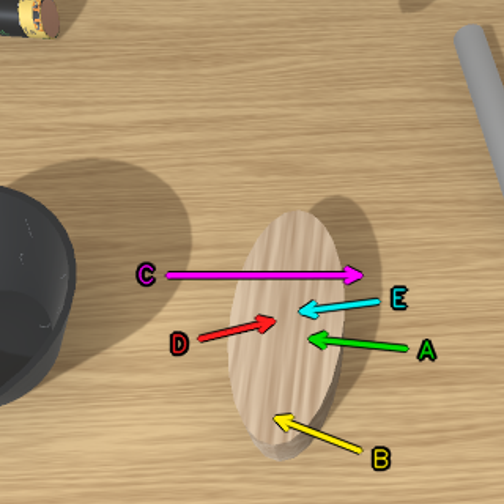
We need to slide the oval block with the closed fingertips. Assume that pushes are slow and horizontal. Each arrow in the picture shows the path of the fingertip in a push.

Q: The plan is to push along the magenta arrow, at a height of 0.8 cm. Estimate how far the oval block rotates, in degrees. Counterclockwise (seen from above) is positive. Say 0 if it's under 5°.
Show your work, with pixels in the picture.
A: The push goes from (168, 275) to (359, 275).
In the picture, it goes mostly right.
The center of mass is at (289, 329). Projected to the push's height, it's at (290, 335).
The push's line passes above the center of mass.
Pushing right, above the center of mass, turns it clockwise.
Answer: -47
